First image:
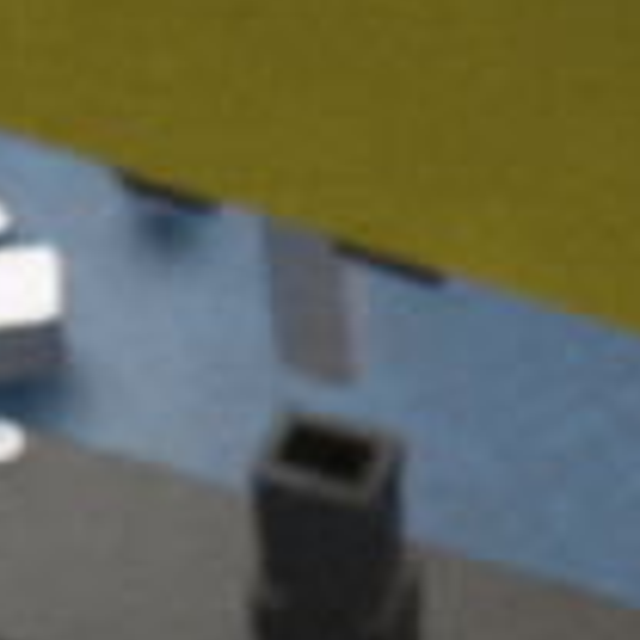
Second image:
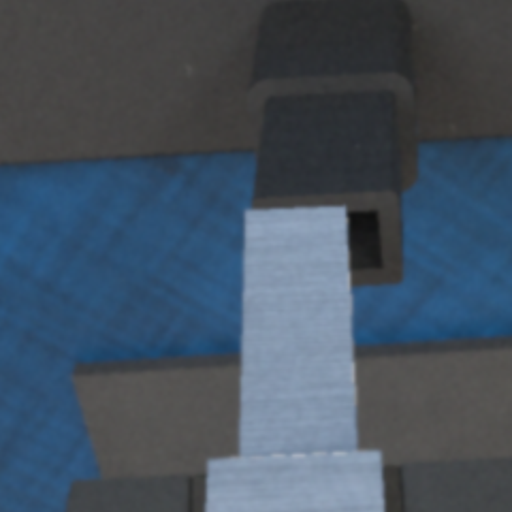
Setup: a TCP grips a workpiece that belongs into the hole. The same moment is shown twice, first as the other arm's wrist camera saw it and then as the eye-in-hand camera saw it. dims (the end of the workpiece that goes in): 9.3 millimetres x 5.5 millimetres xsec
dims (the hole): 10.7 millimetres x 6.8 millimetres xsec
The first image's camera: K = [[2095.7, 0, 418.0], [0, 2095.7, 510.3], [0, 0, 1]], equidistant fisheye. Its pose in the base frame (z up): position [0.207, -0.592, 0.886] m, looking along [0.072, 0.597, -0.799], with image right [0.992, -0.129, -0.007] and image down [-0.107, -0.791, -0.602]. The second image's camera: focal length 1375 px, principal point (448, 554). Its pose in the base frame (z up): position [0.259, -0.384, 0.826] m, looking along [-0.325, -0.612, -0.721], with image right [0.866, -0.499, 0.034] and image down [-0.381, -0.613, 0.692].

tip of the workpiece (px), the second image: (298, 230)
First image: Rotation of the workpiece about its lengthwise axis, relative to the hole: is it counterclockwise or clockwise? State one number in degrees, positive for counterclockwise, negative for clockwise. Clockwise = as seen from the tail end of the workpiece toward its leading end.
-2
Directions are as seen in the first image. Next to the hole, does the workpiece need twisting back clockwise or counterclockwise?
counterclockwise
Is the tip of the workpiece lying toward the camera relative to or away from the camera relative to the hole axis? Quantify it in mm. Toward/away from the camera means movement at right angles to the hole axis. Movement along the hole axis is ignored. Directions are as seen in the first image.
6.6 mm away
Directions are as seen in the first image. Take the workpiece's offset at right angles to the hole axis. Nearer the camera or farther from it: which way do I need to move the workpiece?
Nearer the camera.
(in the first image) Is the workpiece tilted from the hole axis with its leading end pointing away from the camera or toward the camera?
away
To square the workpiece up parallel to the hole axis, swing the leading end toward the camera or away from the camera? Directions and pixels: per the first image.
toward
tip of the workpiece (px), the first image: (325, 361)
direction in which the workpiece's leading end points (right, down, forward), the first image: [0.02, 0.48, 0.88]
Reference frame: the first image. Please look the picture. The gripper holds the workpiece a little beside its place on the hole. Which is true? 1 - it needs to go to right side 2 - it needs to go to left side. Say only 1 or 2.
2
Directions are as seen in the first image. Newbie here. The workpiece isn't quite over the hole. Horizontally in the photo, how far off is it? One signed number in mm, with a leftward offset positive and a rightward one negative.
-0.7 mm
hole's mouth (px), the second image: (329, 242)
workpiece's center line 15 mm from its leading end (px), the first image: (317, 284)
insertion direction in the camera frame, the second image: [-0.03, -0.69, 0.72]
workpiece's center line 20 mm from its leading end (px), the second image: (299, 377)
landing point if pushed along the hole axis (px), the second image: (301, 188)
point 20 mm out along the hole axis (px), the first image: (317, 334)
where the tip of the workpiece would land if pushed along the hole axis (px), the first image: (328, 407)
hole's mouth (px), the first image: (325, 452)
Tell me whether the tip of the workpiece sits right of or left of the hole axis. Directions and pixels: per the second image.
left
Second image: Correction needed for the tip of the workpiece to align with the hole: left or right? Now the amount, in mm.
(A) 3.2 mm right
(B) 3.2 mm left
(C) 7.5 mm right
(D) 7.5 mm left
A
